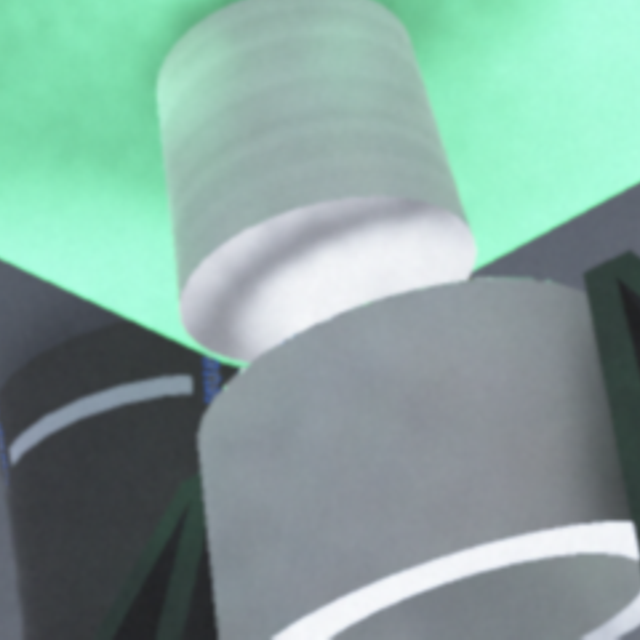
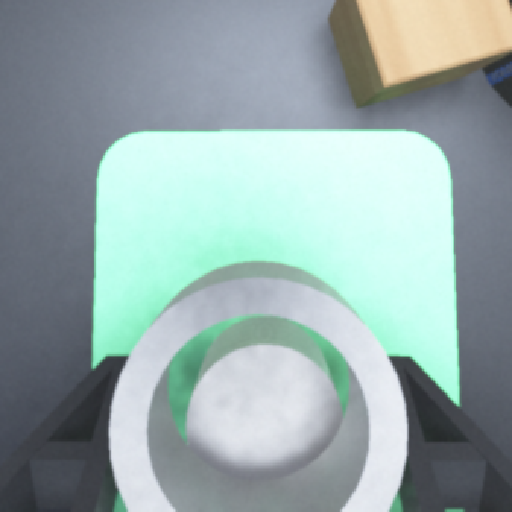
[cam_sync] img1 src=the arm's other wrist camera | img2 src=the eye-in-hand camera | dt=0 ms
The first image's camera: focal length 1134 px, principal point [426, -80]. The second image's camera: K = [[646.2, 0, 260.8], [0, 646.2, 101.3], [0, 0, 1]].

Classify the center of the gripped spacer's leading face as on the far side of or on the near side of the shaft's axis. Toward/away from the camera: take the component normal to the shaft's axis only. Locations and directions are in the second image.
near side

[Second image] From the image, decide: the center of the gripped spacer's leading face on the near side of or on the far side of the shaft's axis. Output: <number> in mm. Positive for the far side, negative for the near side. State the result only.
-8.1

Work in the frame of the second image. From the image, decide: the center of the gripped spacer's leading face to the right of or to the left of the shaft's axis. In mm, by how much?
left, 0.9 mm

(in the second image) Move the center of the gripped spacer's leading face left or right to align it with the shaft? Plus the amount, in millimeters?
right, 0.9 mm

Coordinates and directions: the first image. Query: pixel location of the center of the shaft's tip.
[331, 286]

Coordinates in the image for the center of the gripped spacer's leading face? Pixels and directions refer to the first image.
[414, 395]

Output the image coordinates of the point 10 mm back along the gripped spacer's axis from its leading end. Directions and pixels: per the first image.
[448, 529]

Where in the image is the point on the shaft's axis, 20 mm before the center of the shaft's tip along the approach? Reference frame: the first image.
[389, 561]

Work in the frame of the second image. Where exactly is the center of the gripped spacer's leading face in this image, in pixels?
[258, 383]

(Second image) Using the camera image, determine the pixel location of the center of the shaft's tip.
[265, 426]

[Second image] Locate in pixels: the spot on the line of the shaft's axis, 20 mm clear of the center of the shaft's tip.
[266, 491]

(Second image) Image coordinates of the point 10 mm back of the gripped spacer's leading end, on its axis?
[258, 409]

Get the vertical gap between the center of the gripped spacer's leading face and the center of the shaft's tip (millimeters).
7.0 mm

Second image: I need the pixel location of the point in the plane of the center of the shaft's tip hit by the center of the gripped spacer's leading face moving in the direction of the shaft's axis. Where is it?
[258, 369]

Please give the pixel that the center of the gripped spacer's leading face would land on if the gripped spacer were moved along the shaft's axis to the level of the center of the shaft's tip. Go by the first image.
[394, 313]

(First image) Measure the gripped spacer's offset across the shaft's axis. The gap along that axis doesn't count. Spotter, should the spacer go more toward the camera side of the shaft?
Yes

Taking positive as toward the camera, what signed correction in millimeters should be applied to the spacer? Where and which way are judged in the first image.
+6.9 mm
